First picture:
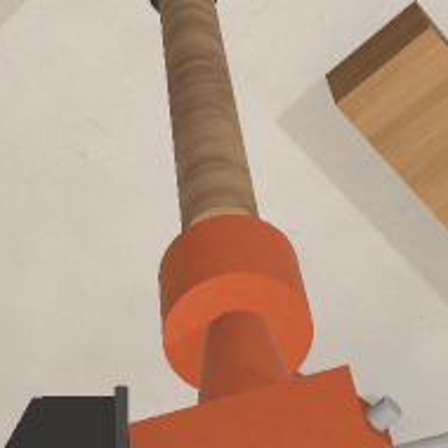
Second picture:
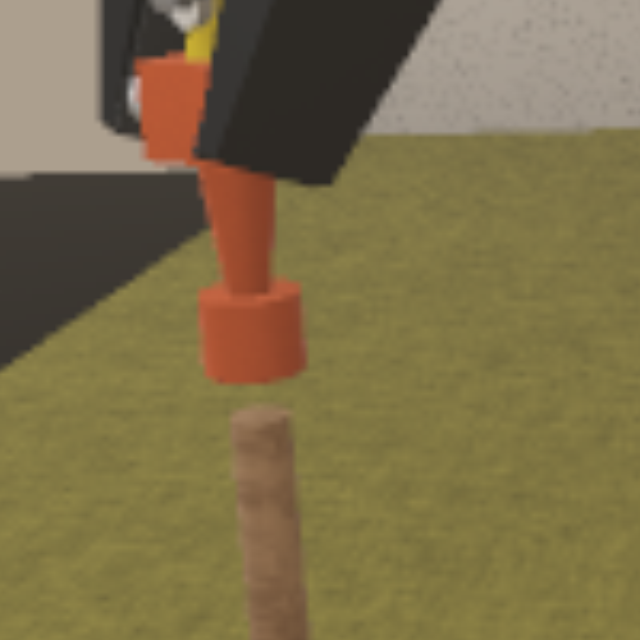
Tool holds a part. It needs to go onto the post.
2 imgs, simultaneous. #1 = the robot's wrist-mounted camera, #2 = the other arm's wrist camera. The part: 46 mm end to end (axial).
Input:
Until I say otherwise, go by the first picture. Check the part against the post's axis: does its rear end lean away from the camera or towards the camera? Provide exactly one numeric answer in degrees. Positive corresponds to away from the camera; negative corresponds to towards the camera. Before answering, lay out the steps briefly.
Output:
If it were straight, the part would be seen about 32° from end-on
It's seen about 32° from end-on
Its rear end leans 32 - 32 = 0°
Answer: 0
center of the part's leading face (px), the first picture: x=228, y=274
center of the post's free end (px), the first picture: x=223, y=242
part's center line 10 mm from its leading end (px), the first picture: x=239, y=349
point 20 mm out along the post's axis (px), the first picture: x=246, y=394
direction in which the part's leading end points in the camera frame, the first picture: [-0.01, -0.62, 0.79]
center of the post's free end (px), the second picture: x=260, y=414
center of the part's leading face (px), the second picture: x=256, y=370
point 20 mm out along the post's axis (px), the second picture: x=243, y=228
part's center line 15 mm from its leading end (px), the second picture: x=243, y=230
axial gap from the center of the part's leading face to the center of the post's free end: 4.9 mm
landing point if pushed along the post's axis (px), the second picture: x=260, y=414
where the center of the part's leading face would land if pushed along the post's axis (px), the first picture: x=223, y=242
